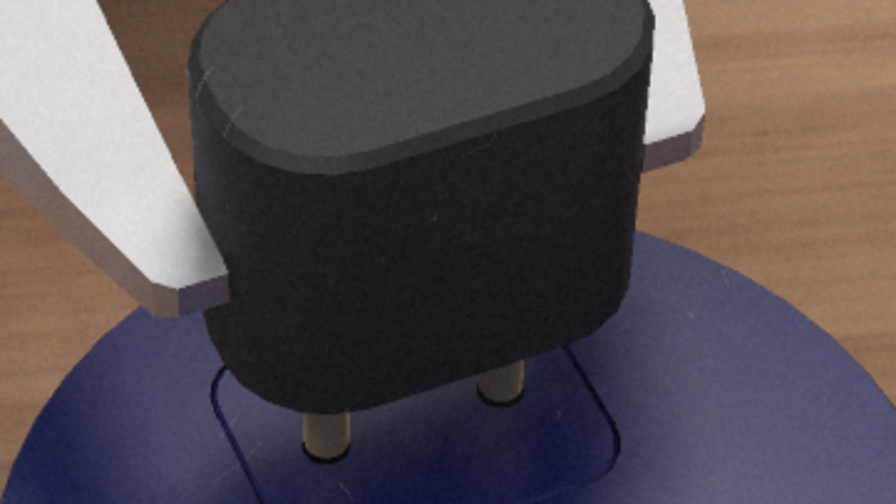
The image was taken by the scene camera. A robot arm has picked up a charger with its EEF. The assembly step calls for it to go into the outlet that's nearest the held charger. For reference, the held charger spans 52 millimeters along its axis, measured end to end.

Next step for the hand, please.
It's lined up and straight, so push it straight in.

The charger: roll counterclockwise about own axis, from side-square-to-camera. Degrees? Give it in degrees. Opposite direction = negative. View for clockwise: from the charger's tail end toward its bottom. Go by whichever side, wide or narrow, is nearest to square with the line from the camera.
+24
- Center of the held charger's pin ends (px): (414, 415)
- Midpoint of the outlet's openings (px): (413, 417)
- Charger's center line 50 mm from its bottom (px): (422, 47)
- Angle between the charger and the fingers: 90°
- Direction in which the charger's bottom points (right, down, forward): [0.01, 0.58, 0.81]
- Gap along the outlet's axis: 0.2 mm
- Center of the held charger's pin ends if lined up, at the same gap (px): (414, 416)
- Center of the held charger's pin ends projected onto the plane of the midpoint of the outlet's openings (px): (414, 416)
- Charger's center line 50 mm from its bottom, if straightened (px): (422, 48)
